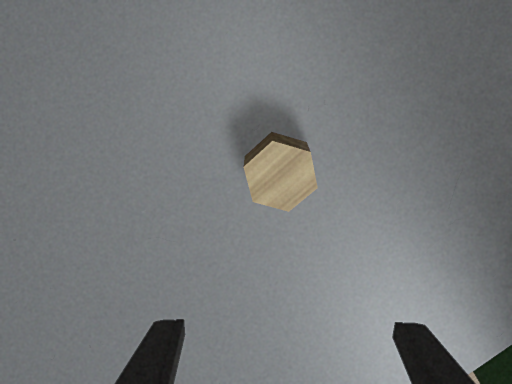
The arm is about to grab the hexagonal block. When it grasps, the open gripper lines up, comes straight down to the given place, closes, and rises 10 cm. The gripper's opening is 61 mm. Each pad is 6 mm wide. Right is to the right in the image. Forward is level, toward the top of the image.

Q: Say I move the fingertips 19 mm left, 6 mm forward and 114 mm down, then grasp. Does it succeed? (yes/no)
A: no

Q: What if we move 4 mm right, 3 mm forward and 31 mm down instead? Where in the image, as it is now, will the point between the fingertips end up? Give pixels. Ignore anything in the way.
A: [294, 260]

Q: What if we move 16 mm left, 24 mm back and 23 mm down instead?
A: [240, 334]

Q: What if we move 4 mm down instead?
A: [288, 319]
